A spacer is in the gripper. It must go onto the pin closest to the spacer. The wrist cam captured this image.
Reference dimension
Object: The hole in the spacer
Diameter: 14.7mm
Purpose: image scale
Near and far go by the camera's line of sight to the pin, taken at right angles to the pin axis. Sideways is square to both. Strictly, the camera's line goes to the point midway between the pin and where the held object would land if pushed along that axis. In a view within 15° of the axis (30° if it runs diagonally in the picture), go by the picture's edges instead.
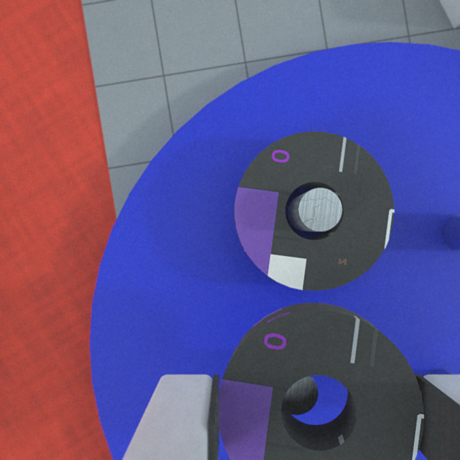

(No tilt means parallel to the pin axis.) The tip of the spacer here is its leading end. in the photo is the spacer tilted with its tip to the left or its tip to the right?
right
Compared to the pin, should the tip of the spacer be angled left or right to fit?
Left.
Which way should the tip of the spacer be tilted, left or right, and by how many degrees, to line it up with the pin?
Left, 5 degrees
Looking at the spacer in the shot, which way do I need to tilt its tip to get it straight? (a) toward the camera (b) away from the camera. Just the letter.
a
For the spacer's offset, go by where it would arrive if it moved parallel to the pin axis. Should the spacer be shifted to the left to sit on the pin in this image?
Yes
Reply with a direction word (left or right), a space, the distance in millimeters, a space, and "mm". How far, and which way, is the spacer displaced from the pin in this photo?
right 3.9 mm
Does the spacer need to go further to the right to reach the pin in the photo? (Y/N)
N
